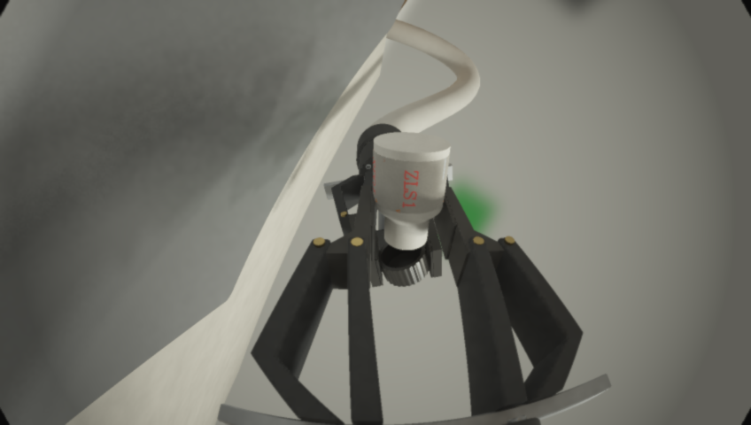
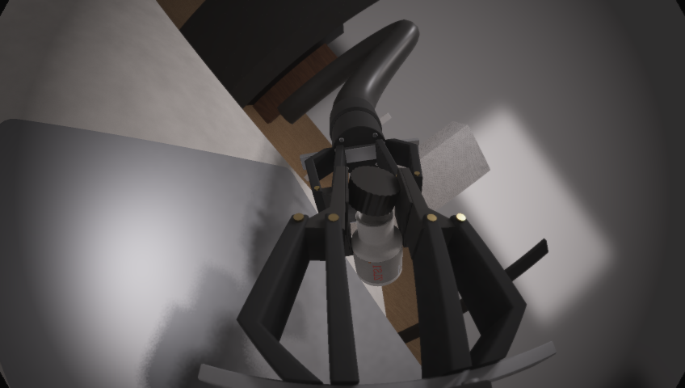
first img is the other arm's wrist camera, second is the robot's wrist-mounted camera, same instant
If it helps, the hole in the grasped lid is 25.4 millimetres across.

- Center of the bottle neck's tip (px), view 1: (405, 236)
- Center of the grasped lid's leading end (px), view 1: (401, 252)
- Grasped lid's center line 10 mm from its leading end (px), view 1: (405, 263)
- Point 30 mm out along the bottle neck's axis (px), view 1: (402, 274)
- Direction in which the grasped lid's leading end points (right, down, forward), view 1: [-0.32, -0.79, -0.53]
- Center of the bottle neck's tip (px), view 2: (374, 213)
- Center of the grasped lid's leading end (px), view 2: (370, 199)
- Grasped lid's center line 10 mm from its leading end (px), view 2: (374, 186)
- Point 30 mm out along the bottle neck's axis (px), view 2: (370, 173)
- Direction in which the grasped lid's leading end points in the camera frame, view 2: [-0.17, 0.79, 0.59]
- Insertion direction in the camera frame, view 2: [0.15, 0.82, 0.56]
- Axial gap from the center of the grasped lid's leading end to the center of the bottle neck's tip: 12.3 mm
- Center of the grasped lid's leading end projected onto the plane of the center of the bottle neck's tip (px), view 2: (371, 215)
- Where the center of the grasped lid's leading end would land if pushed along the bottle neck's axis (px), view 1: (402, 236)
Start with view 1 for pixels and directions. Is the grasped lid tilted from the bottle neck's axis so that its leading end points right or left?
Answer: Left
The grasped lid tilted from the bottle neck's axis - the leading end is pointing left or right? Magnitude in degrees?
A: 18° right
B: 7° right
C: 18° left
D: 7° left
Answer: C
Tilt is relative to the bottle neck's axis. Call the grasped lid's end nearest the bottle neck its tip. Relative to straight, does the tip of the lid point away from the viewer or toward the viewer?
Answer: toward
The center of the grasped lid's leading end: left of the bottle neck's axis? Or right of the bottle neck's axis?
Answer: Left
